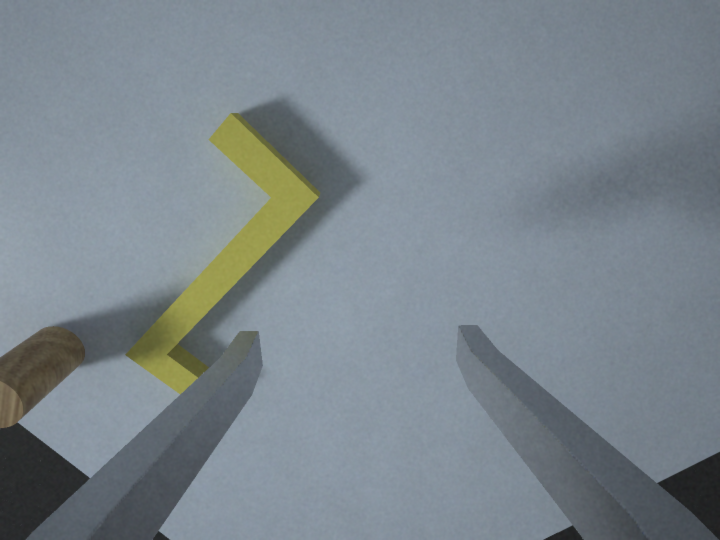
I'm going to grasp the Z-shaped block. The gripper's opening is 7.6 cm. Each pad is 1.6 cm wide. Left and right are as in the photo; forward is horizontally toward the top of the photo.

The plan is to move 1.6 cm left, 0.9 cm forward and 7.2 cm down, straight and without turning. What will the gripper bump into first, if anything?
The Z-shaped block

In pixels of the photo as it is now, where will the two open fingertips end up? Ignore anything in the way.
[256, 264] and [397, 260]

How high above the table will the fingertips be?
0.3 cm
